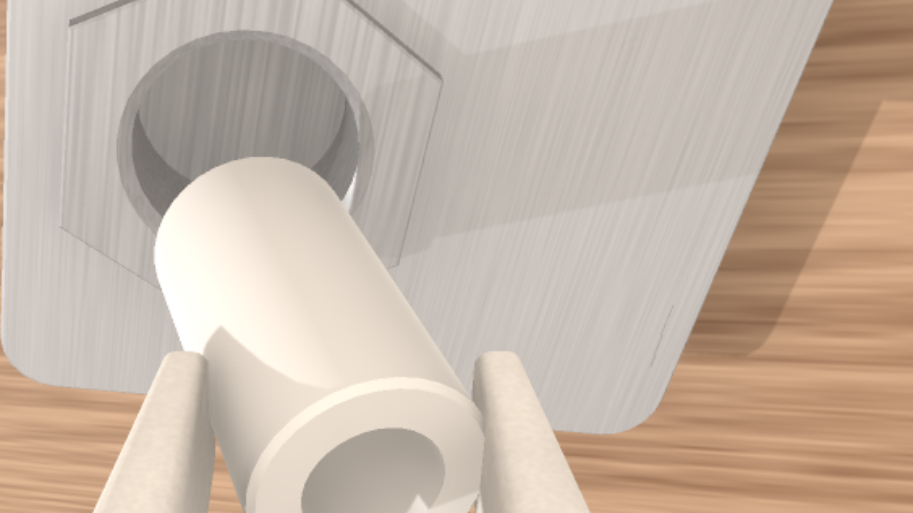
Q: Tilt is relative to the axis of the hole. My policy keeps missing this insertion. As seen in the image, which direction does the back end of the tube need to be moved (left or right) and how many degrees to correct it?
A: Left, 12 degrees

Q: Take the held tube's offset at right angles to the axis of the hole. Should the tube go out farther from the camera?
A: No

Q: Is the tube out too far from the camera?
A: Yes
